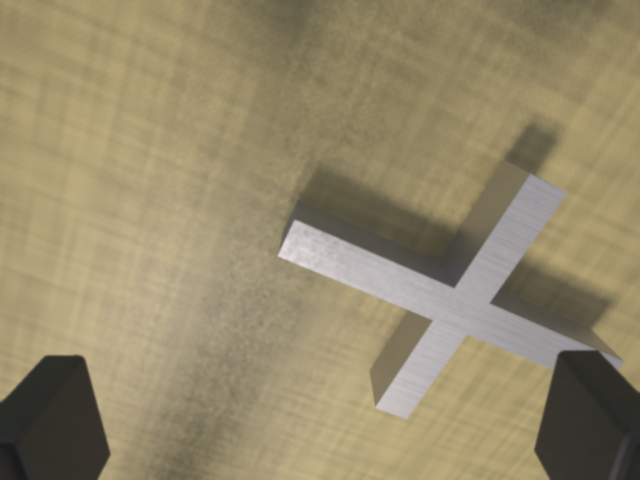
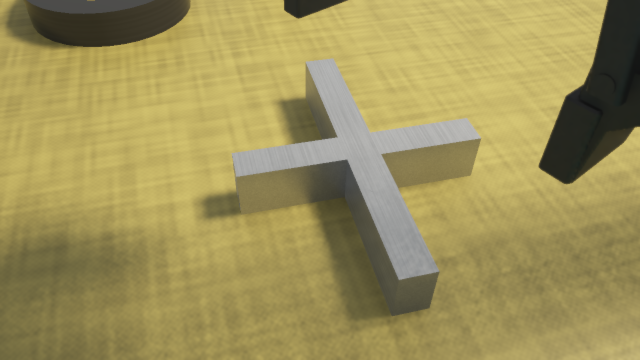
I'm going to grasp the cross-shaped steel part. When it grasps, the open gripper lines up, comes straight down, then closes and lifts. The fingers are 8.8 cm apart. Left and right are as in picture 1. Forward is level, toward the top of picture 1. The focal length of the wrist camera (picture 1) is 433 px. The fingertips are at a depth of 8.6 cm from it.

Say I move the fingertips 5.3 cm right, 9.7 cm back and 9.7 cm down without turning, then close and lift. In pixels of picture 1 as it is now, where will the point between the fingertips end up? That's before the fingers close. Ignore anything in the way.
(428, 411)

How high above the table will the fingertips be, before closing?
1.2 cm

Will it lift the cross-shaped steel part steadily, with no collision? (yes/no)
no

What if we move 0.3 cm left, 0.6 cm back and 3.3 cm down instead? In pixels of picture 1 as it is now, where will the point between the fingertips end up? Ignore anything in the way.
(309, 333)

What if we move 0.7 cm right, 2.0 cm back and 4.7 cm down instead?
(341, 345)

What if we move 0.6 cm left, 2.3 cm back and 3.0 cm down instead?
(299, 390)

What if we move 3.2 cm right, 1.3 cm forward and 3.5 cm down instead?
(442, 268)

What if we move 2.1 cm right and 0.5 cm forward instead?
(429, 386)

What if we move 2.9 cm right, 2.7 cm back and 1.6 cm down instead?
(434, 440)

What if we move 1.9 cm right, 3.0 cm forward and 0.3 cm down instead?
(429, 260)
